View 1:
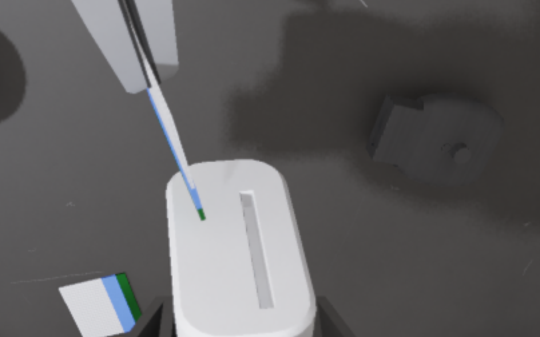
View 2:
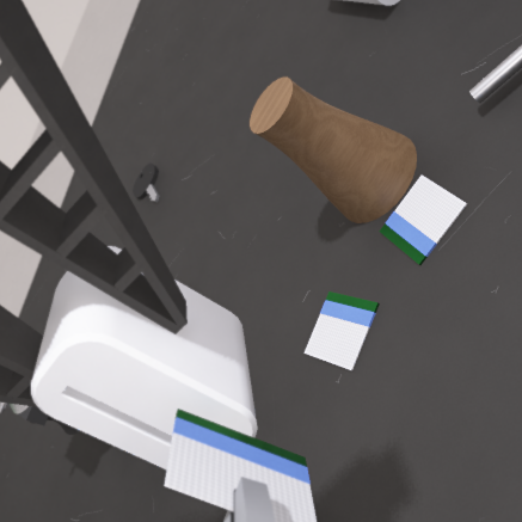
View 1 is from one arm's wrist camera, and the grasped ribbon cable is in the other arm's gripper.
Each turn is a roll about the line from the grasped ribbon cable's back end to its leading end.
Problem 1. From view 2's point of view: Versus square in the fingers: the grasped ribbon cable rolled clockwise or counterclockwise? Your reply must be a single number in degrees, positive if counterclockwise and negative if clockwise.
-4
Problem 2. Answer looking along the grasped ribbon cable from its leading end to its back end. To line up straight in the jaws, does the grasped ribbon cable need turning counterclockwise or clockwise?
Clockwise
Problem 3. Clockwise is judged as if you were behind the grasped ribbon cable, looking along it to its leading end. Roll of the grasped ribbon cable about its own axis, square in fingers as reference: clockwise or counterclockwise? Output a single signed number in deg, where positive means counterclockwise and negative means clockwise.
-4
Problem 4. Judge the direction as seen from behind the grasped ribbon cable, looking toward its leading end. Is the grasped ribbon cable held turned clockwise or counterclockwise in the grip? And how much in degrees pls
Clockwise, 4°
